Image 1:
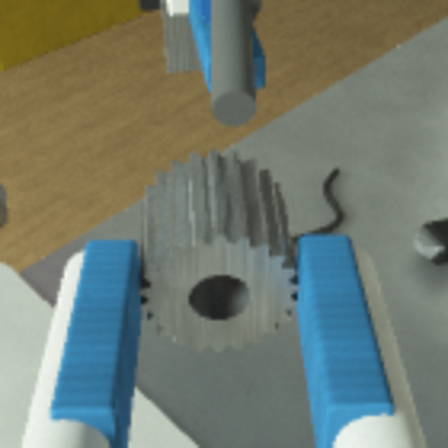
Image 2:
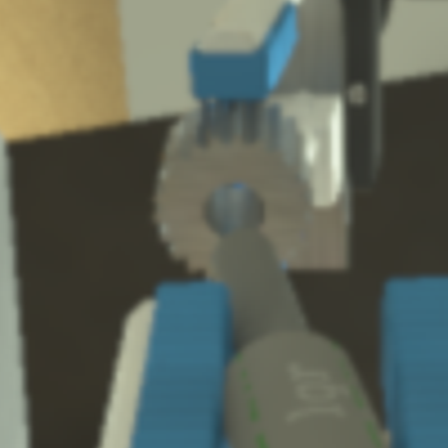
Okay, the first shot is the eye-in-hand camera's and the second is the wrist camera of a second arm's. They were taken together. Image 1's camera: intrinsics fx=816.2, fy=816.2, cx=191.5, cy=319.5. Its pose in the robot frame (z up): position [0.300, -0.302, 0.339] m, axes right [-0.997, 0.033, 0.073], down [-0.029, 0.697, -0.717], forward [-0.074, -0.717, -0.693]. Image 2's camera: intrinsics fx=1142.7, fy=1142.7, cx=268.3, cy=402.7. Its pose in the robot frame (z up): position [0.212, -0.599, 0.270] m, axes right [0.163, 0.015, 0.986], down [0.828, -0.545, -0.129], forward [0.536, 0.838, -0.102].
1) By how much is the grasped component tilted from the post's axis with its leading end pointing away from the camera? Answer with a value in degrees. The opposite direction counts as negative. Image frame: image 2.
0
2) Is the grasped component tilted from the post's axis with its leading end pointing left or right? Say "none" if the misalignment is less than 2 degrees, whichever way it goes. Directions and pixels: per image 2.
left
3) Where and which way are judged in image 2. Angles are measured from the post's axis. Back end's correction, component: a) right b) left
b
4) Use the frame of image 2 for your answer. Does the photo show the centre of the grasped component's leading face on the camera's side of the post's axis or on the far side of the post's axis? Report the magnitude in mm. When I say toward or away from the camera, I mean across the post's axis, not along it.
far side, 5.1 mm
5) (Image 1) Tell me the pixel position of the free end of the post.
[234, 109]
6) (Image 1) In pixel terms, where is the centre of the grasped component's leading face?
[212, 210]
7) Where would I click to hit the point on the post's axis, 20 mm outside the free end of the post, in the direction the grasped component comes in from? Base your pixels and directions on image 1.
[236, 176]
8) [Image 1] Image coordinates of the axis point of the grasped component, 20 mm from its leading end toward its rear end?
[218, 284]
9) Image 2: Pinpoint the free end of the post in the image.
[244, 259]
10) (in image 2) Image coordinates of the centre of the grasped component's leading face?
[234, 212]
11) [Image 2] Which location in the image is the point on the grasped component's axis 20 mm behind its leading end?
[236, 167]
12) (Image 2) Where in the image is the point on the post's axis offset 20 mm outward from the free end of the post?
[227, 209]
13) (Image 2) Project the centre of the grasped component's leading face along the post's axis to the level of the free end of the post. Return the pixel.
[260, 288]
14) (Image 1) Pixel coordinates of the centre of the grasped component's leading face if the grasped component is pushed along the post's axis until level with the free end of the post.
[211, 101]
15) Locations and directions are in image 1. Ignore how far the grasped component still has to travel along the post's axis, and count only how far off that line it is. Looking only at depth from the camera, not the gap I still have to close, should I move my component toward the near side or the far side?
Toward the far side.
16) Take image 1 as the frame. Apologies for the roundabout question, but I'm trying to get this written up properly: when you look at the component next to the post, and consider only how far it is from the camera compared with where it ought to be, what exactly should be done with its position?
Move it farther from the camera
